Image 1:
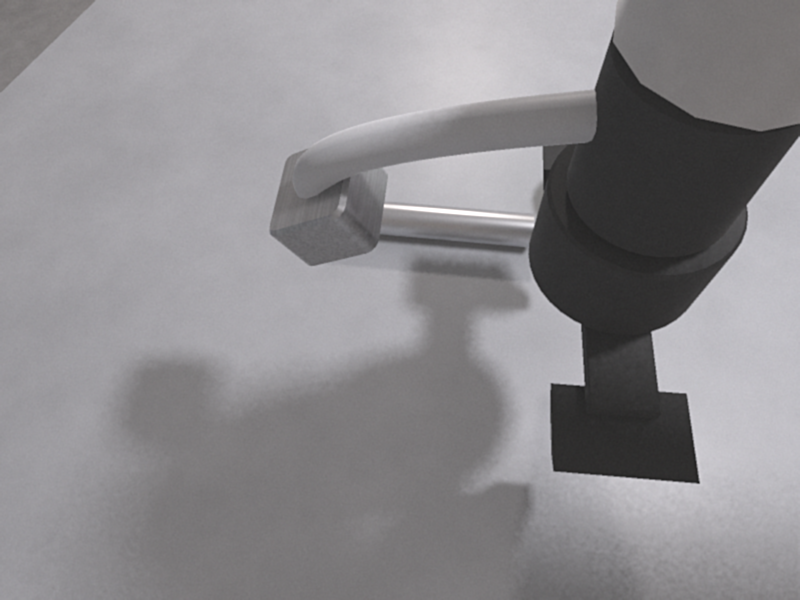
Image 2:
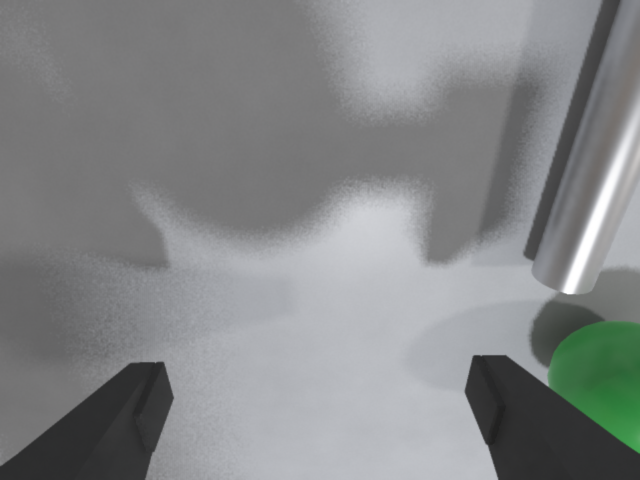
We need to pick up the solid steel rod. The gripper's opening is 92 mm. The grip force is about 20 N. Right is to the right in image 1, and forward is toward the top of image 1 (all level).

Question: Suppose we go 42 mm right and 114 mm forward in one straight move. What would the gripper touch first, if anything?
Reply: The ball
